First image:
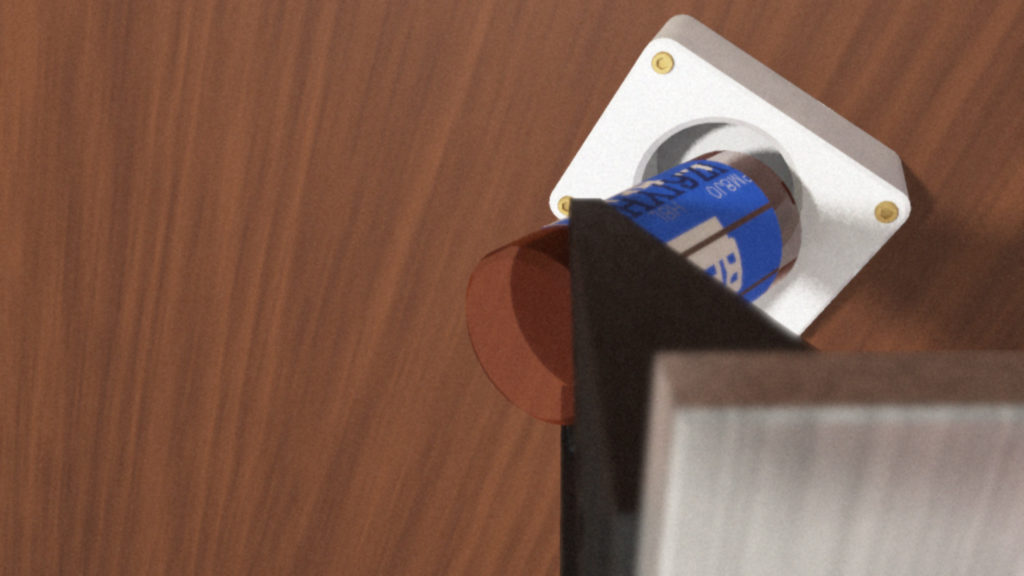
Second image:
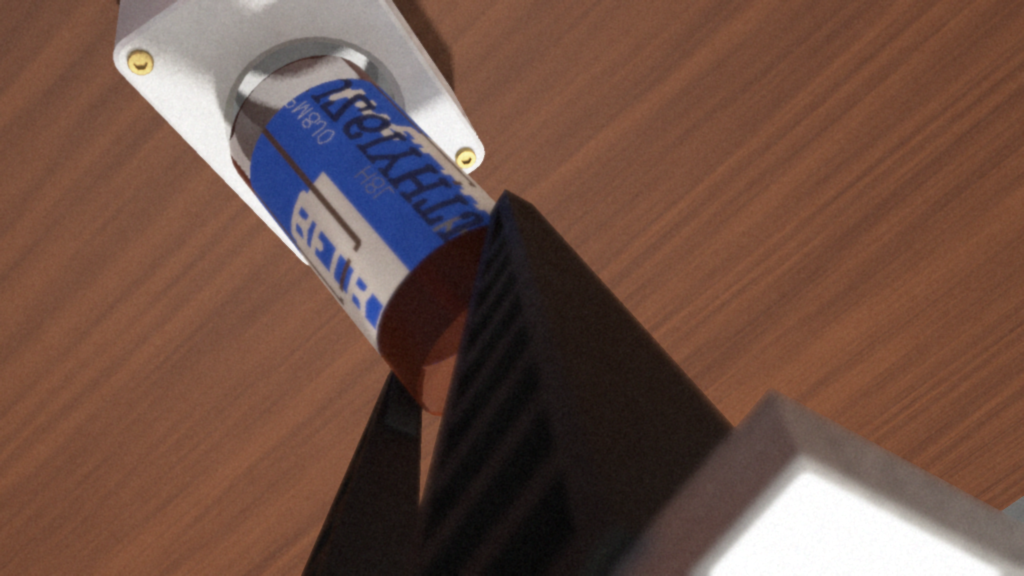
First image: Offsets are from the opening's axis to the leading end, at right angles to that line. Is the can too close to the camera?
No.
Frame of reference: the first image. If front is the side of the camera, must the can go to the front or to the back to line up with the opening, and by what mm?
To the front, 1 mm.
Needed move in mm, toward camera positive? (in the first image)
1 mm
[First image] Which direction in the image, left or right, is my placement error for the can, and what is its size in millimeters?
Right, 6 mm
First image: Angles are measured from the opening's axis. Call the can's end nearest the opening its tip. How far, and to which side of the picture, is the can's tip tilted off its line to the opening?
24° to the right
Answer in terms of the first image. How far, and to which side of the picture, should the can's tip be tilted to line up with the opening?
24° to the left
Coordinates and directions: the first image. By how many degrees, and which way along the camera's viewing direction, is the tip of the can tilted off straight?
4° toward the camera
